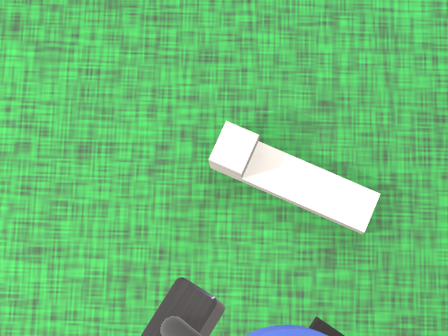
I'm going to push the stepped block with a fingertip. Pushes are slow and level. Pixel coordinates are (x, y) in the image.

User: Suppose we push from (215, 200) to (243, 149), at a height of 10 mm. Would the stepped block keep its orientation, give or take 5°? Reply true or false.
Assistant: false
